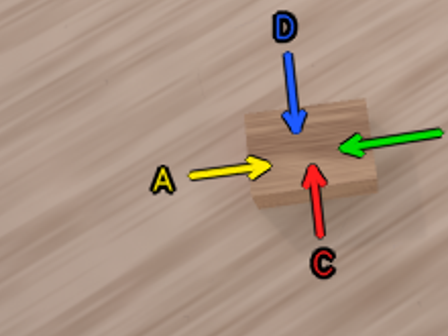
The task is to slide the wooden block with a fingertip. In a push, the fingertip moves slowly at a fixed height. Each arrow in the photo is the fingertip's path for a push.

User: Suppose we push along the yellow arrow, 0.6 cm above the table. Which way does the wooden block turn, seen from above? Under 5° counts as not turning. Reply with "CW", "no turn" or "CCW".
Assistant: no turn
